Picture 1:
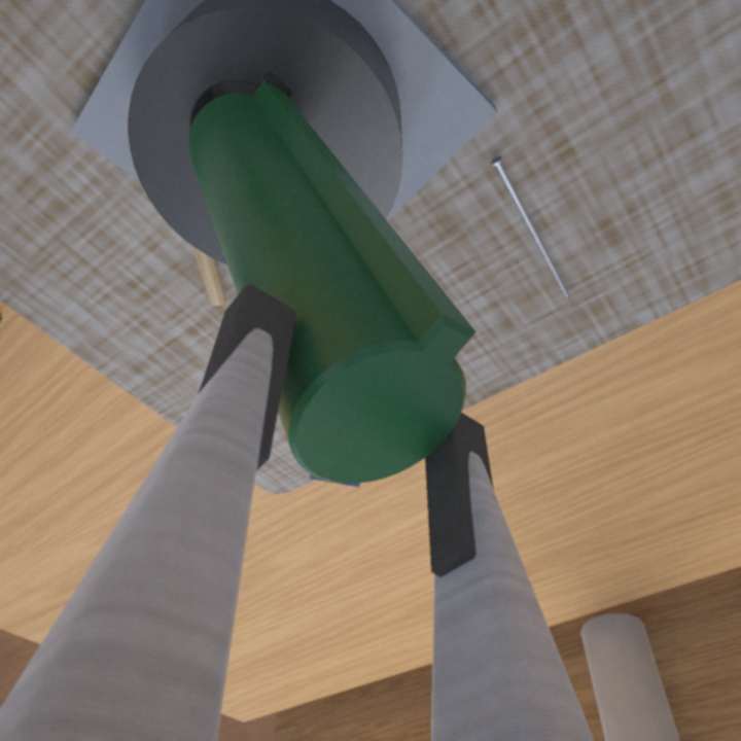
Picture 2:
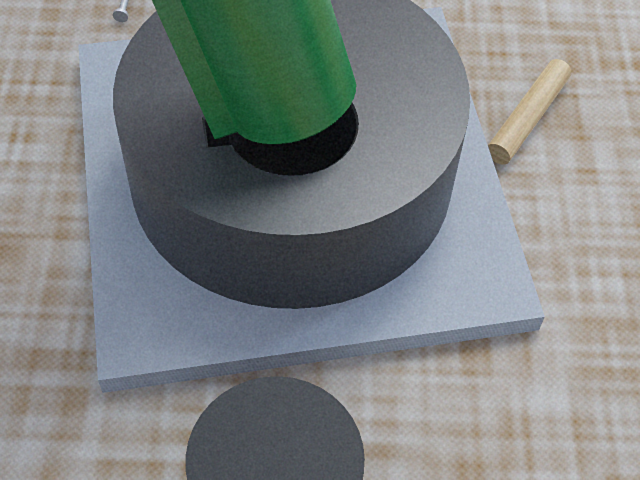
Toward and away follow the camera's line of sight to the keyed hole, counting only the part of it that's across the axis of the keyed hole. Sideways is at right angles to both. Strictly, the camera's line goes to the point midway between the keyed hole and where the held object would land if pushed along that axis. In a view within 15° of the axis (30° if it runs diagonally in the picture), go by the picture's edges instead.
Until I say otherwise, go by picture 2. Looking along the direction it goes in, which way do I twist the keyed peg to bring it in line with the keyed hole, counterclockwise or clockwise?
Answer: Twist it 4° clockwise.
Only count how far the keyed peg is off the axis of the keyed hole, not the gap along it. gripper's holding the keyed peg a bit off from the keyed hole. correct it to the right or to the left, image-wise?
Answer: to the left
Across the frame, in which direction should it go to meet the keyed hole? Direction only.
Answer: left
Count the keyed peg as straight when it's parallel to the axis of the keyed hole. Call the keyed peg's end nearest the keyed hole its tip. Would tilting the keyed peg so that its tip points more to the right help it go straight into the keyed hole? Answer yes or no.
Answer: no
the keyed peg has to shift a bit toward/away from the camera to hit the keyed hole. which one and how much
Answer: toward, 1 mm
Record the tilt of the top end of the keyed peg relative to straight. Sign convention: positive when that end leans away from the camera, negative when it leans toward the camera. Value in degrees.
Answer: 12°
